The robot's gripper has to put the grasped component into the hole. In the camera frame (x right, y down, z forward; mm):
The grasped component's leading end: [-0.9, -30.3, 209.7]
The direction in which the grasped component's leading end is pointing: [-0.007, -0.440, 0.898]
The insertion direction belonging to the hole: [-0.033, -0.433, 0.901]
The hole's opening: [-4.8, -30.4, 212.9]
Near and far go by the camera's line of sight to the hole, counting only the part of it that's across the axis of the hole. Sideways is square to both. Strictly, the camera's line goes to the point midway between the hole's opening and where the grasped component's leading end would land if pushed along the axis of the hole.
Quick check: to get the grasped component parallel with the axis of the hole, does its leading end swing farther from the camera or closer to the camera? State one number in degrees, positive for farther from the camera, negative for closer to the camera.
0

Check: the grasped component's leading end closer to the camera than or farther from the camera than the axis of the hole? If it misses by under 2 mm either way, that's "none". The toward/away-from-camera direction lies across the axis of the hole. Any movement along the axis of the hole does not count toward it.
none

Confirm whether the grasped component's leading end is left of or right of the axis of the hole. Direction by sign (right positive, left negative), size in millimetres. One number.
3.9

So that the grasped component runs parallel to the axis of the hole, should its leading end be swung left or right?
Left
